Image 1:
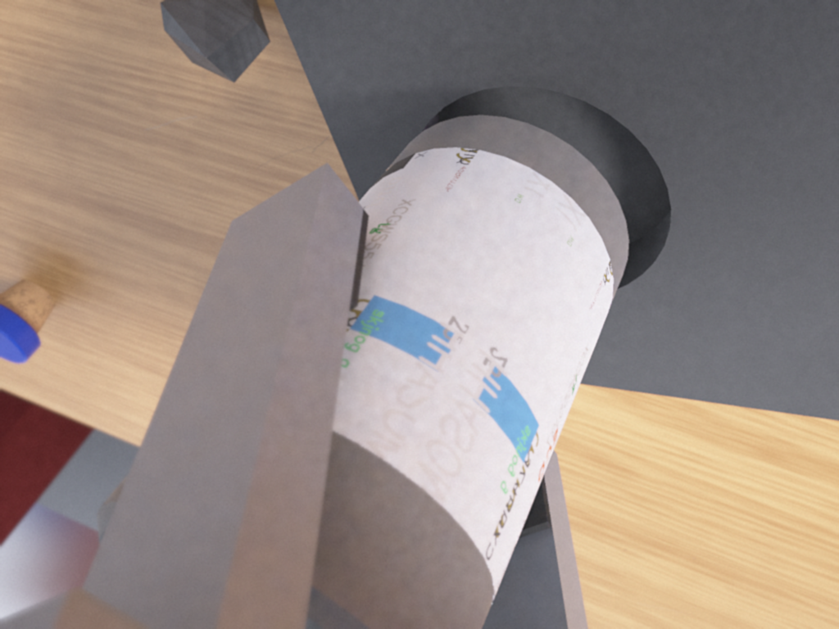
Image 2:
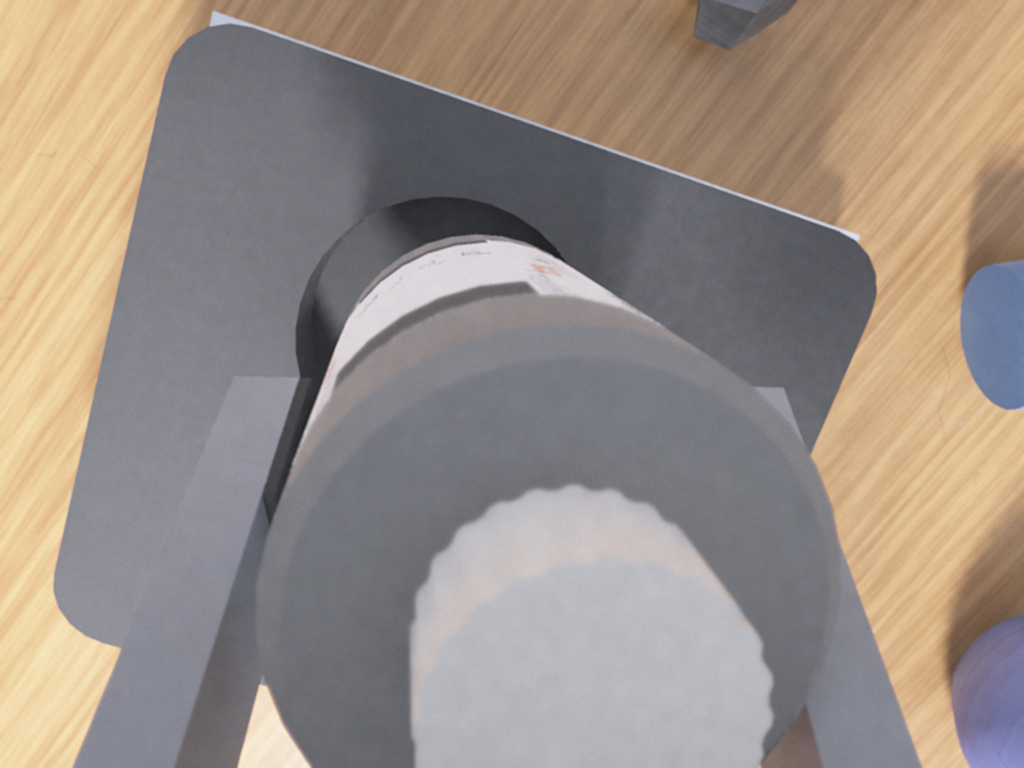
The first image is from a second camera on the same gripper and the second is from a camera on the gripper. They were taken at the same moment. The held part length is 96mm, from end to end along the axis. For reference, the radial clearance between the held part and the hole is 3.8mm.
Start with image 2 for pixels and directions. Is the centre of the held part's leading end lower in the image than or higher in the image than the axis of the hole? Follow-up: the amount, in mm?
Lower, 1.7 mm
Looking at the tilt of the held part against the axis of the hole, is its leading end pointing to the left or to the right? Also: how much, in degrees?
Left, 5°
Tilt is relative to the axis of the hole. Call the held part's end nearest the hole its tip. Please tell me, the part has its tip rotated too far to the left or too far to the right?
Too far to the left.
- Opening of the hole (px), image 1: [532, 205]
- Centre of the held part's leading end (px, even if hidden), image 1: [505, 223]
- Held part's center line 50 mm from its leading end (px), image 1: [386, 422]
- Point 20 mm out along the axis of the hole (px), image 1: [502, 272]
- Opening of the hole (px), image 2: [444, 347]
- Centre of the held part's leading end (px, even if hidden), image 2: [477, 373]
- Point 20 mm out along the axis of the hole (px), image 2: [439, 373]
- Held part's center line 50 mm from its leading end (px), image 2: [511, 475]
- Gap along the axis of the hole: 13.2 mm
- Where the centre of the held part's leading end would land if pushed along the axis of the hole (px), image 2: [477, 356]
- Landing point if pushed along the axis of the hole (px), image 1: [526, 180]
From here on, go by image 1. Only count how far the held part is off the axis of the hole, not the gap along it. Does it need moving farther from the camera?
Yes.
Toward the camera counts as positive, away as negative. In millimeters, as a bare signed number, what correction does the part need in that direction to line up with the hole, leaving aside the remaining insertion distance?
-5.3
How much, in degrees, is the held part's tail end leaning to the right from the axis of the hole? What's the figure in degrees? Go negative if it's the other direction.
-4
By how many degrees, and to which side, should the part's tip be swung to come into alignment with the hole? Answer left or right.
4 degrees, left
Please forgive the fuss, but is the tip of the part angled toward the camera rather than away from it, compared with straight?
No
